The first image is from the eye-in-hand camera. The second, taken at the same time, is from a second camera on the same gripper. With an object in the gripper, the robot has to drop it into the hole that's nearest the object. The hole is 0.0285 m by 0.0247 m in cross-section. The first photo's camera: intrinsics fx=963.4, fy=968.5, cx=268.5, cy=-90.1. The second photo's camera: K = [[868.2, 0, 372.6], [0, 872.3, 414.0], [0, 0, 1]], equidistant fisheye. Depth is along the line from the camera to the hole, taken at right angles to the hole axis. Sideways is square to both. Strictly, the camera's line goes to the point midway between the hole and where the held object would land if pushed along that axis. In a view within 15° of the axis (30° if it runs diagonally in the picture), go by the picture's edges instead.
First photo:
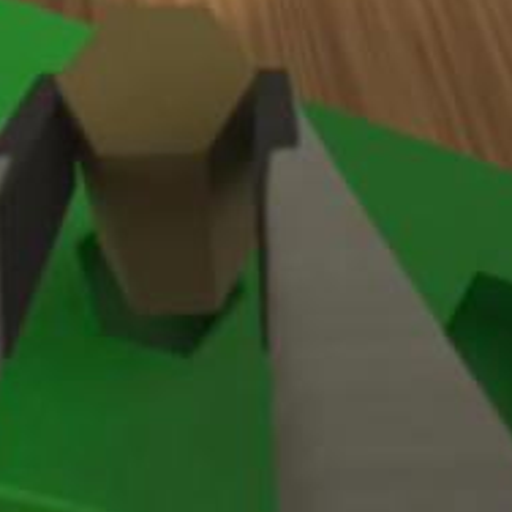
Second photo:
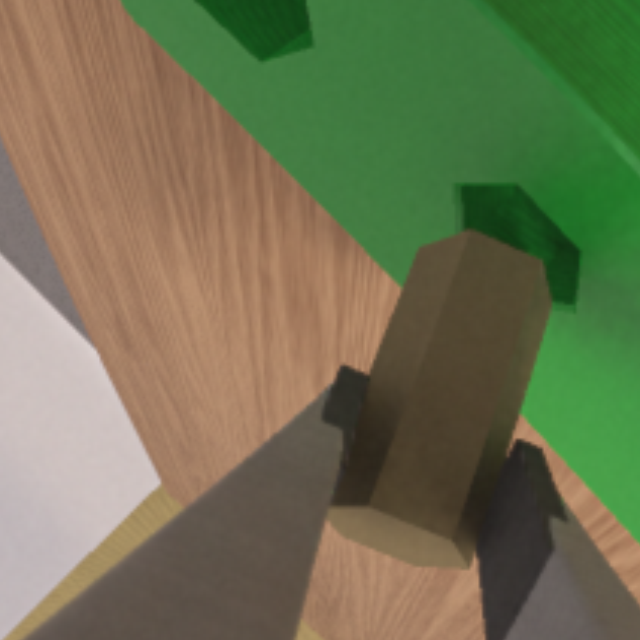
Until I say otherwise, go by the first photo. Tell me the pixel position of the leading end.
[178, 245]
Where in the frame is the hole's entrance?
[162, 266]
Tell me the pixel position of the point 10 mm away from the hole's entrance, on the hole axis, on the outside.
[182, 239]
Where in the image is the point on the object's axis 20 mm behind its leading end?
[170, 183]
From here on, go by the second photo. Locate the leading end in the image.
[486, 276]
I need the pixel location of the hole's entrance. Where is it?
[515, 248]
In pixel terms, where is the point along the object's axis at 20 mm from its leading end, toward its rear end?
[450, 378]
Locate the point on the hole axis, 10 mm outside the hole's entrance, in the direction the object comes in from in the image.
[479, 283]
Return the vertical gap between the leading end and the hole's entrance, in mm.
8.2
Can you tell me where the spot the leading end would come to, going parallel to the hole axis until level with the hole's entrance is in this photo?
[515, 247]
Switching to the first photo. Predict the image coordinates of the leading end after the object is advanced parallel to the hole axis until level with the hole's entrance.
[162, 267]
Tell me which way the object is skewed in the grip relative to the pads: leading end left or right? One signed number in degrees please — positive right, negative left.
0
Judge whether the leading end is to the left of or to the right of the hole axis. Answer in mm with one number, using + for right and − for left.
+0.1
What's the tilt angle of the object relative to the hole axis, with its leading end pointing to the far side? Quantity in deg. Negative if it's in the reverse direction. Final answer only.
+14
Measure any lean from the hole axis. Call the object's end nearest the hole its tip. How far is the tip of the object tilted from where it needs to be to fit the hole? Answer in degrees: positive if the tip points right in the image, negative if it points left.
+17°
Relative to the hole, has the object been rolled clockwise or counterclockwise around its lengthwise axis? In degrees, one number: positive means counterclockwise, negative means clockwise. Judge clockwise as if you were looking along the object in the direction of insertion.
+9
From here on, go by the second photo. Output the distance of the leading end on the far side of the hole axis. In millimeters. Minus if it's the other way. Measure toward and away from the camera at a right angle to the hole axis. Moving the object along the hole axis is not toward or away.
-0.1
